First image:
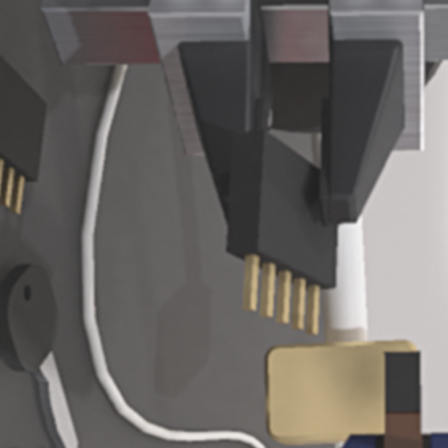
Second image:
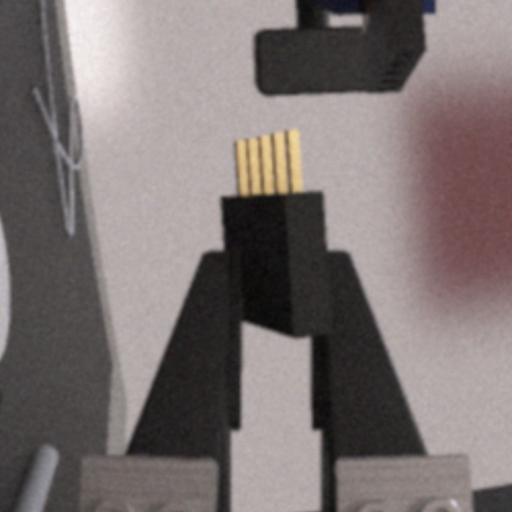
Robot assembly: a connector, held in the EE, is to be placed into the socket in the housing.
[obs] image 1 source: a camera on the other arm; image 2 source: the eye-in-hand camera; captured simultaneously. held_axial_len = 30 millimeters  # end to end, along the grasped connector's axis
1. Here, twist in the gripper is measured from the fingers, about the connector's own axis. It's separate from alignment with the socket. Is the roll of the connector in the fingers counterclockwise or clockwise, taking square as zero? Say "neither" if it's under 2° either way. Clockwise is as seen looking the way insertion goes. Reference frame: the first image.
clockwise

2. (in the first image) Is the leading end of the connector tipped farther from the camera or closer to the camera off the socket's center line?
farther

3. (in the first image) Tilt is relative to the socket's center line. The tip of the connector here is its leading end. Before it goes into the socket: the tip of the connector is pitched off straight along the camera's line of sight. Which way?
Away from the lens

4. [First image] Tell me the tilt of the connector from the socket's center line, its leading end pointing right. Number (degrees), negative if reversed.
-2

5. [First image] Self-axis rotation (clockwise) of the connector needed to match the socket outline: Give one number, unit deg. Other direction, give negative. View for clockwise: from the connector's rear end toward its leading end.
-24
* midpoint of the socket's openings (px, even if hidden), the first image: (403, 374)
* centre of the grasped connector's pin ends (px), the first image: (282, 322)
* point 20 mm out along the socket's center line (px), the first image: (402, 267)
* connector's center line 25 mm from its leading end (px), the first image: (289, 184)
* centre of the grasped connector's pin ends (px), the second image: (263, 136)
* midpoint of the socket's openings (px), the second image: (393, 73)
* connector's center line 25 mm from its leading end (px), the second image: (274, 295)
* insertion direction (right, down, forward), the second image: [-0.03, -0.99, 0.17]
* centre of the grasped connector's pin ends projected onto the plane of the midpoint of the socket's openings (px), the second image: (261, 79)
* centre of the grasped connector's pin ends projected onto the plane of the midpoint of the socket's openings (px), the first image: (280, 373)
